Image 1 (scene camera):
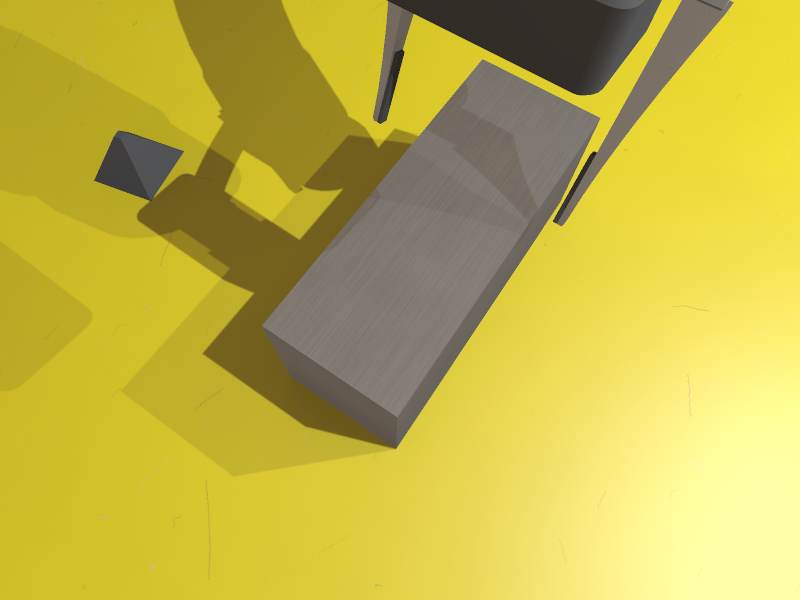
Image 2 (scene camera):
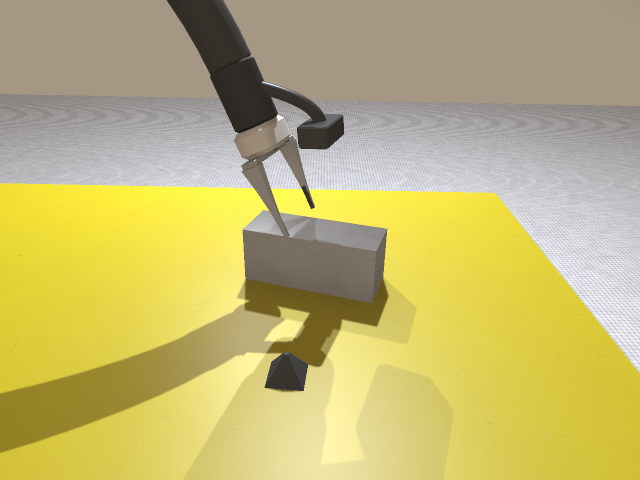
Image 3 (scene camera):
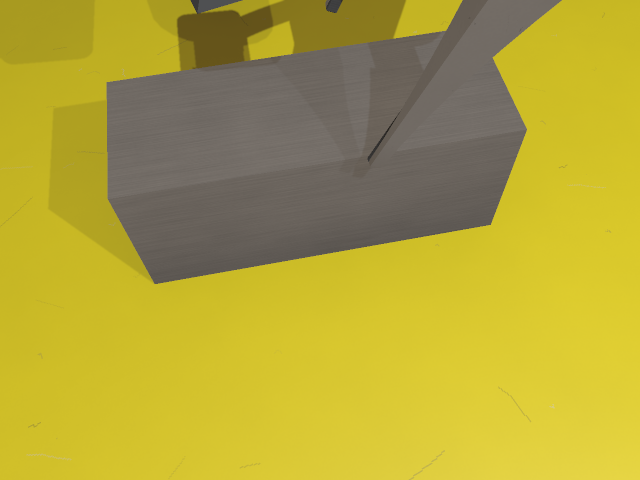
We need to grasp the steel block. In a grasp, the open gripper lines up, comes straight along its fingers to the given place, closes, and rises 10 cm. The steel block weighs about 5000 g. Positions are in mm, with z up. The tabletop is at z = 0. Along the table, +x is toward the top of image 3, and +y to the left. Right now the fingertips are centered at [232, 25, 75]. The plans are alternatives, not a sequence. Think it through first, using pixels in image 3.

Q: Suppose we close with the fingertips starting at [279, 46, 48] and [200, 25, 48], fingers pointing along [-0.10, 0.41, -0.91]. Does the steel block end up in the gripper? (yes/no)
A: Open fingertips: [302, 51] and [349, 185]
Their height above the table: 48 mm
Way in: a finger hits the steel block at [377, 151].
Answer: no

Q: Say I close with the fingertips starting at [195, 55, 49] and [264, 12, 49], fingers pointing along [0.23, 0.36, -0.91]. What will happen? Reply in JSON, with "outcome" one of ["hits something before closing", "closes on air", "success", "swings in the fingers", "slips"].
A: Open fingertips: [274, 196] and [376, 71]
Their height above the table: 49 mm
Way in: a finger hits the steel block at [400, 48].
Answer: {"outcome": "hits something before closing"}

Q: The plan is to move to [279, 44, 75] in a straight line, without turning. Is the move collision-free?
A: Path of the gripper's tip: [350, 79] to [303, 1]
Height above the table: 75 mm to 75 mm
Nothing is in the way.
Answer: Yes
